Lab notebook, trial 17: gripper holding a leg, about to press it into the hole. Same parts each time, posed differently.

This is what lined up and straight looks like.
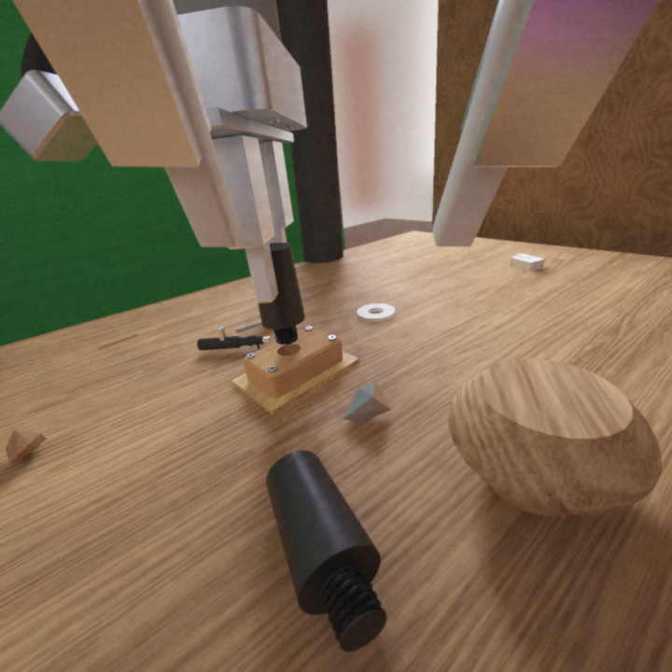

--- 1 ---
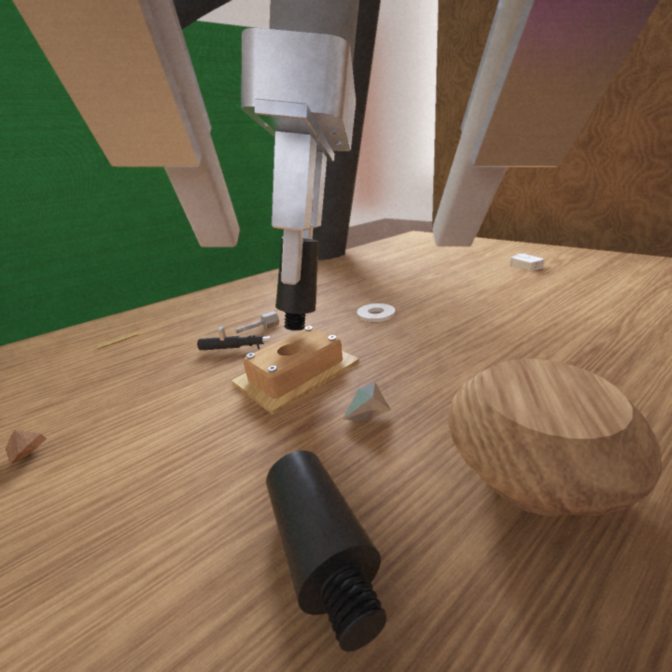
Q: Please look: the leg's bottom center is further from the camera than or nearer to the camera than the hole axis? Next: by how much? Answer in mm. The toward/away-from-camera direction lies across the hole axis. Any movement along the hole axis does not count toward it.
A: Further, 19 mm
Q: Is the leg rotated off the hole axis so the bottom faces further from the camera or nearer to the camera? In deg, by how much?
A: Nearer, 4 degrees

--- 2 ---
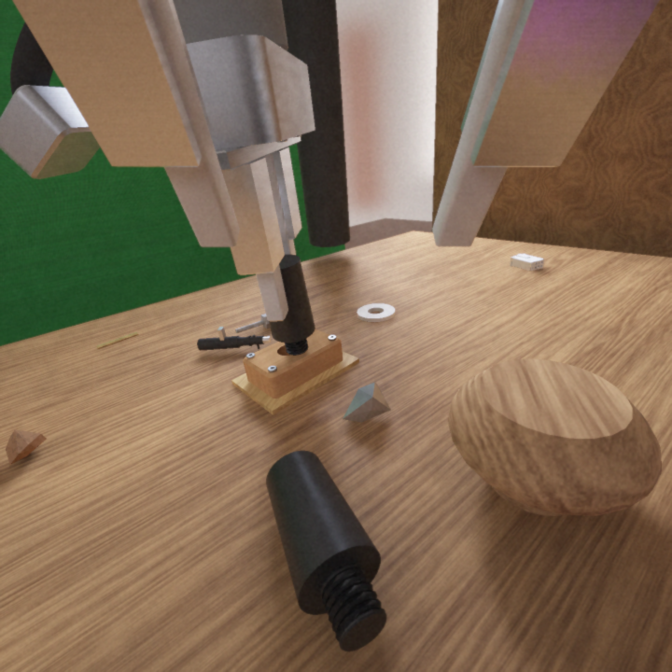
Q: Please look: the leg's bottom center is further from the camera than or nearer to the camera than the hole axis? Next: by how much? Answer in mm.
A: Nearer, 3 mm
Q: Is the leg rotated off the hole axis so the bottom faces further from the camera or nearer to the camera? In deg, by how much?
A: Further, 6 degrees

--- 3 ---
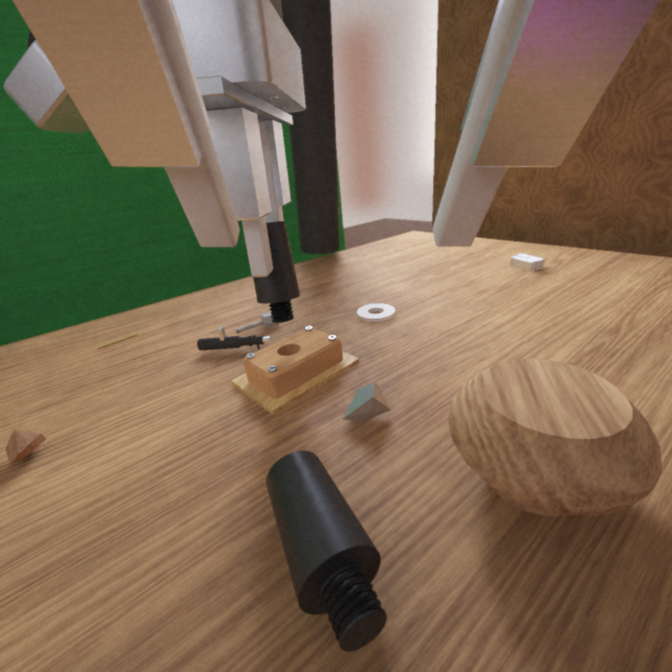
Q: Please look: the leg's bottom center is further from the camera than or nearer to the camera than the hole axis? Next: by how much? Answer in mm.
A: Further, 6 mm
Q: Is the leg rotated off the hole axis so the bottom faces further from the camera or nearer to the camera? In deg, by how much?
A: Nearer, 10 degrees

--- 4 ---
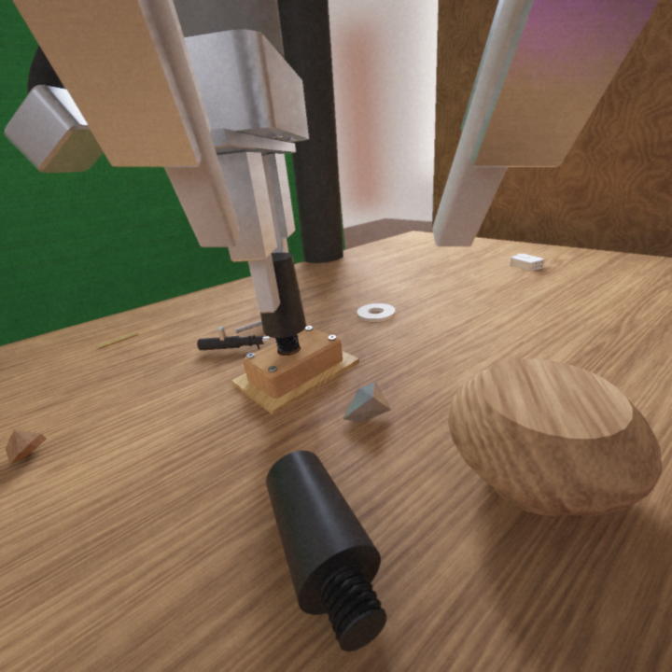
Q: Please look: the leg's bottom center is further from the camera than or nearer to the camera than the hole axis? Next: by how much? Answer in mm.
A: 0 mm
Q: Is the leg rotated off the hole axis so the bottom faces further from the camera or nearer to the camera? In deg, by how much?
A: 0 degrees

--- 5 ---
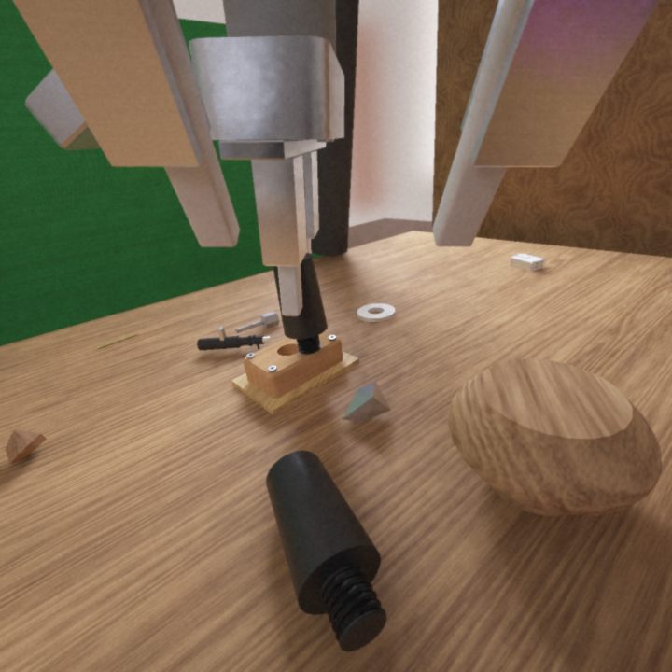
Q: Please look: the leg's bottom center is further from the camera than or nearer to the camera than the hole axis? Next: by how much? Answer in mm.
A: Nearer, 5 mm
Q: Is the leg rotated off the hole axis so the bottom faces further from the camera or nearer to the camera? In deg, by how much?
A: Nearer, 1 degree

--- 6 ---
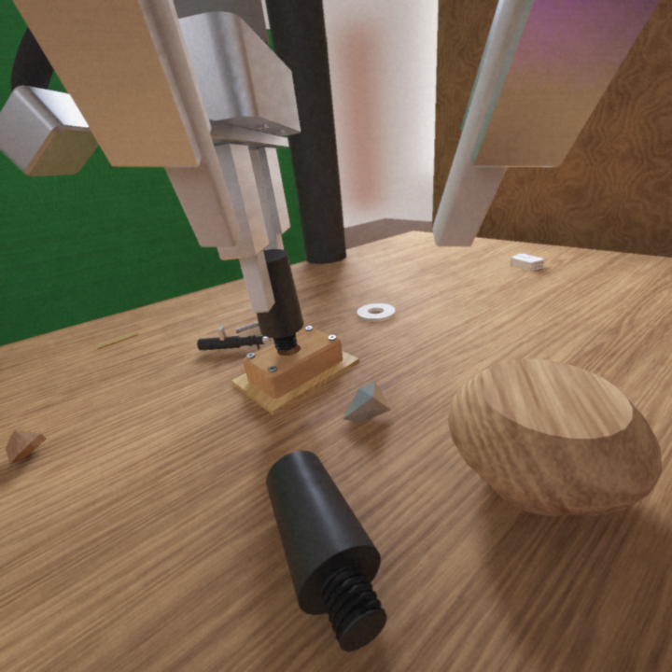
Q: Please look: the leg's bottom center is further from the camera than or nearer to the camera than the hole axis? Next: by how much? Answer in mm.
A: Nearer, 2 mm
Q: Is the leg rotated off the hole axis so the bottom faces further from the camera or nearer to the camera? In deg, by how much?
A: Further, 5 degrees

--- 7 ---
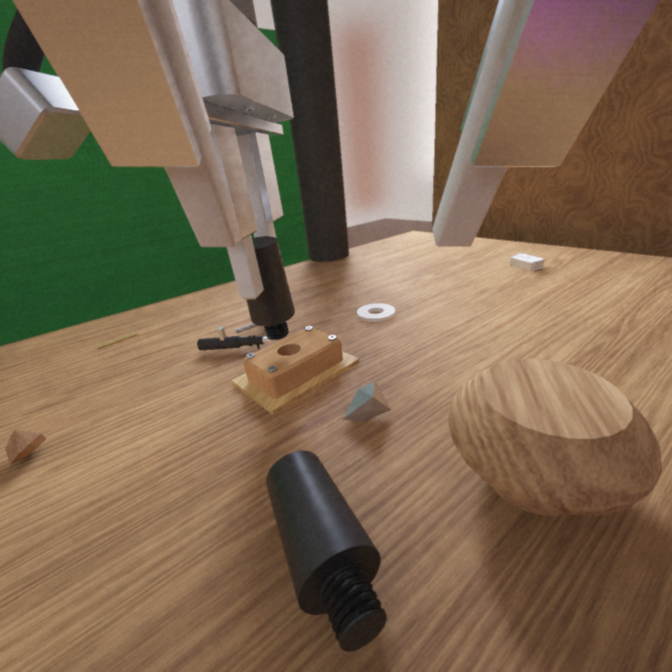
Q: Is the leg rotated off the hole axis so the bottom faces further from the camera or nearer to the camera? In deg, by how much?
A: Further, 5 degrees
